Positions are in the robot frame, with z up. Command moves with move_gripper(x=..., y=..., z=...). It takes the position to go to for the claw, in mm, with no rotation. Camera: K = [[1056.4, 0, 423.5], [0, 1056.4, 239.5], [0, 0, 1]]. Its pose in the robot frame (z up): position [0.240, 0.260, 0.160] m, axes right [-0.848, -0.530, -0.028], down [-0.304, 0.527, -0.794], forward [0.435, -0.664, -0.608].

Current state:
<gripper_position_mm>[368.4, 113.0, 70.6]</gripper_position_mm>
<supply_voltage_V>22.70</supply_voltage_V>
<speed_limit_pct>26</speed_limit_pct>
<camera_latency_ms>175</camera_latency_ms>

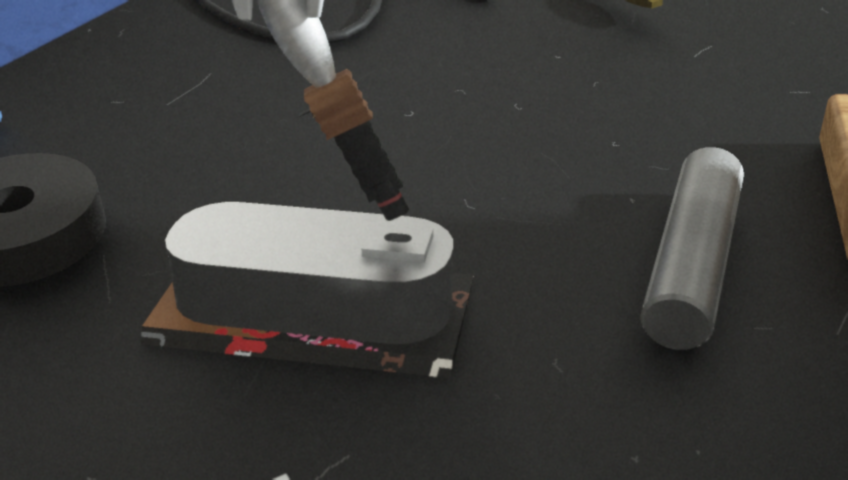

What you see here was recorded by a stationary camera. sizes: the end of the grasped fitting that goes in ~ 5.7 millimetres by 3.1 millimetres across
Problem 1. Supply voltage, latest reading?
22.70 V
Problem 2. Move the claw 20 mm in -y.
move_gripper(x=368.4, y=93.0, z=70.6)
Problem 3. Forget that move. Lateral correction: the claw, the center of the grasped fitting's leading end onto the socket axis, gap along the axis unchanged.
move_gripper(x=367.2, y=115.0, z=70.8)
